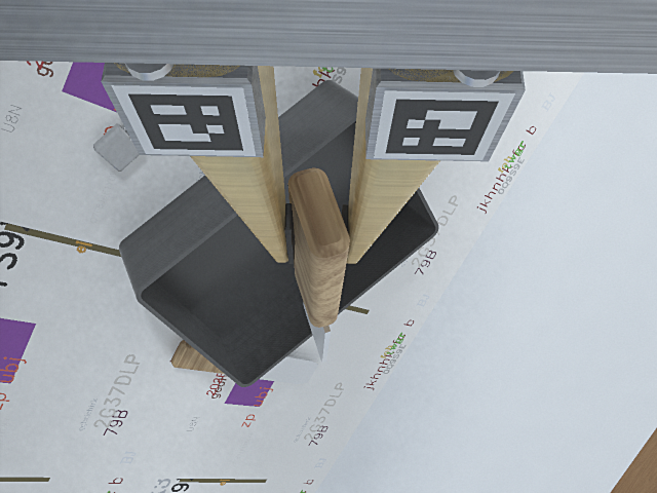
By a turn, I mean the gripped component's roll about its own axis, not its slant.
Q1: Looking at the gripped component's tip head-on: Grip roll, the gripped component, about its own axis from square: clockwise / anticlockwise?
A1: Clockwise

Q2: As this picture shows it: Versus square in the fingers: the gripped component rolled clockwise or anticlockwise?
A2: Anticlockwise

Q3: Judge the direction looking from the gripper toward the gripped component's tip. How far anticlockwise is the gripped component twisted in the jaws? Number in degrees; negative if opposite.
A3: 19

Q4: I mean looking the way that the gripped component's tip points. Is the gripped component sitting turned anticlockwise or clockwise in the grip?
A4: Anticlockwise
